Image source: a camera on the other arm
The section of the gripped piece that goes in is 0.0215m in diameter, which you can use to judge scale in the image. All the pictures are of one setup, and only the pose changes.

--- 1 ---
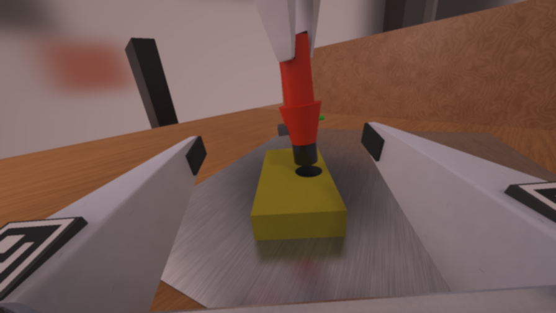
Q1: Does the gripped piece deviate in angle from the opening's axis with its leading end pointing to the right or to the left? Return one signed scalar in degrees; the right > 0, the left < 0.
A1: 4
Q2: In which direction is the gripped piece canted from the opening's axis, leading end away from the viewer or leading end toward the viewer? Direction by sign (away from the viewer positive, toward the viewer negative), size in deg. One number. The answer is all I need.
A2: -2
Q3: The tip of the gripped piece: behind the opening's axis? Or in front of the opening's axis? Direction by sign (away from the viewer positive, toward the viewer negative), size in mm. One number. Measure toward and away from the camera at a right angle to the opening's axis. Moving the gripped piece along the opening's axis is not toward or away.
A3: 1

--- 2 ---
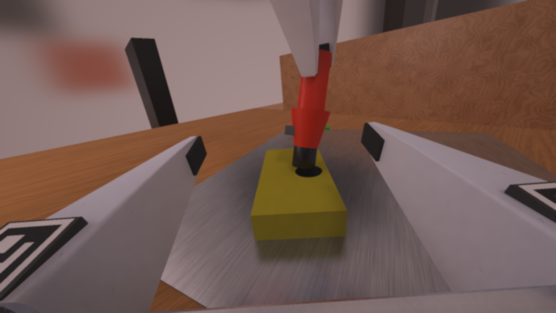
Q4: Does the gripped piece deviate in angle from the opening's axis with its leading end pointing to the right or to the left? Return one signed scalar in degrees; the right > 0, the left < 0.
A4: -10
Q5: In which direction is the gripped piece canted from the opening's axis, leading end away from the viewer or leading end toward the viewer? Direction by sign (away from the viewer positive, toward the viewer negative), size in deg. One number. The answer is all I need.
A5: -15
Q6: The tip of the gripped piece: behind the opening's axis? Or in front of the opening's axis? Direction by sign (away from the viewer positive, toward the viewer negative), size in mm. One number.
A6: 3

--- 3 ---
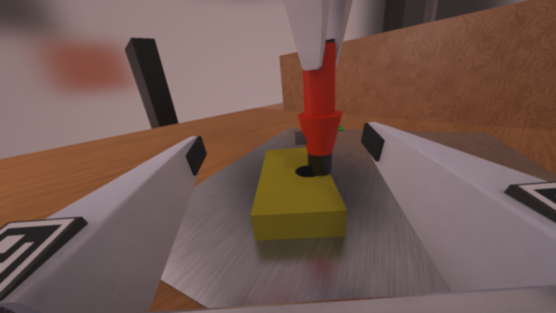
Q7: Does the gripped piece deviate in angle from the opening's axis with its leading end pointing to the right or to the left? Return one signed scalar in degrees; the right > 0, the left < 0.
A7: 0
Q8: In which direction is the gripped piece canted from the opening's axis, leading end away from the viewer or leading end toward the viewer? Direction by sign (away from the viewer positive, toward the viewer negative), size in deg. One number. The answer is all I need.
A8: 0
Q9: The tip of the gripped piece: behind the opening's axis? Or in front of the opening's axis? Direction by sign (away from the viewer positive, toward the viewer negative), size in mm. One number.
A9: -2
